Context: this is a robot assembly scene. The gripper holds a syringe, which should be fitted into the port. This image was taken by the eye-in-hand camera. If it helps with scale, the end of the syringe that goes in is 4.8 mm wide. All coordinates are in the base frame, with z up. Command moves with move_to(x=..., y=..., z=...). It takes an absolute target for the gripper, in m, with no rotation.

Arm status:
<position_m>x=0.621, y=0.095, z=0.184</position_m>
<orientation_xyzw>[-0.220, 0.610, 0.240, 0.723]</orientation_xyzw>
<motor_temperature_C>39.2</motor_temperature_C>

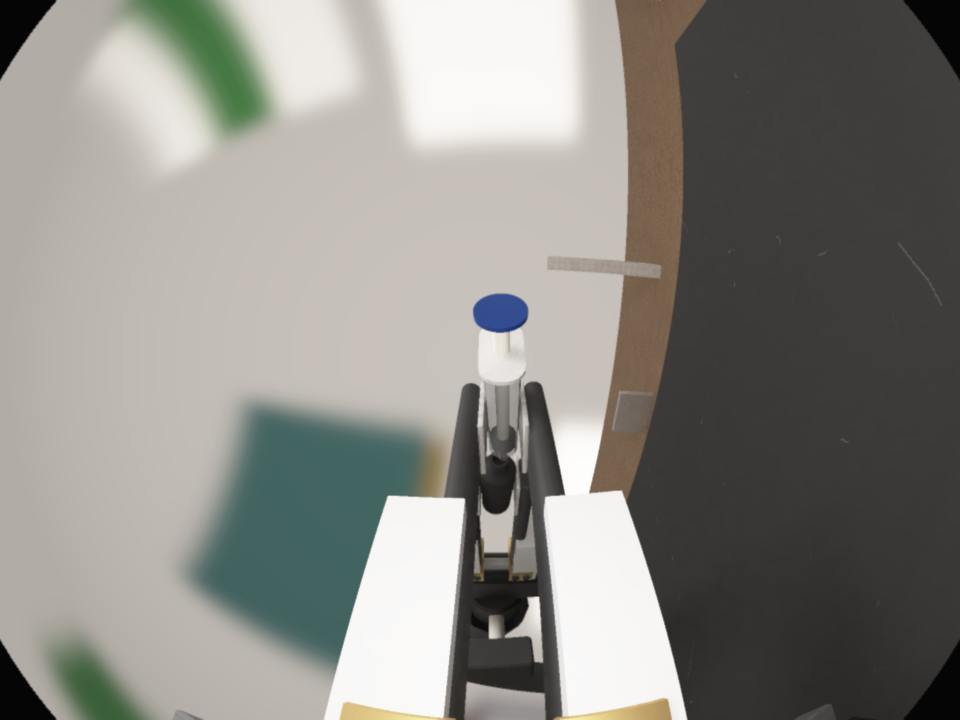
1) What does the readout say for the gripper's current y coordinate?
0.095 m
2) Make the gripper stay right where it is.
move_to(x=0.621, y=0.095, z=0.184)
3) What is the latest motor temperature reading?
39.2 C
